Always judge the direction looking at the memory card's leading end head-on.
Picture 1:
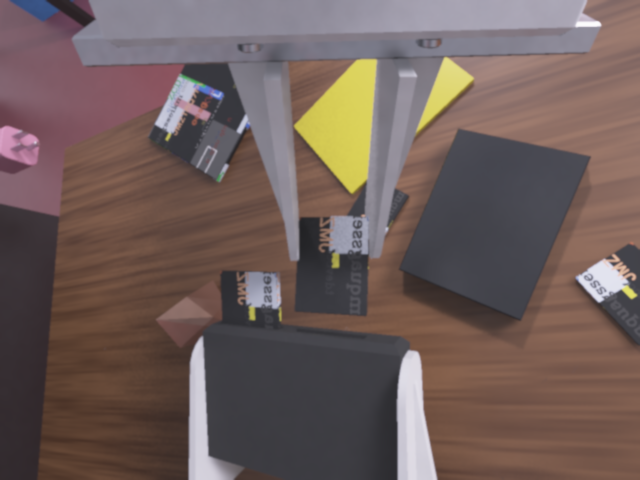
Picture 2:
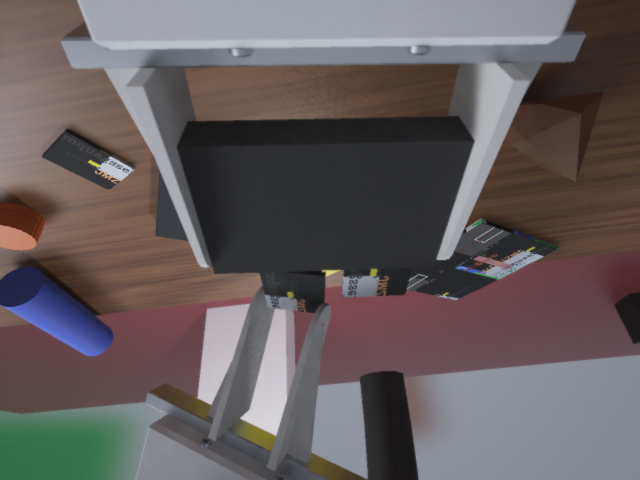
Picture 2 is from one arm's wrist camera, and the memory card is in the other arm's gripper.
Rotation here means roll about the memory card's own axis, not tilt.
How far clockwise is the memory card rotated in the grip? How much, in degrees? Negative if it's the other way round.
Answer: -16.1
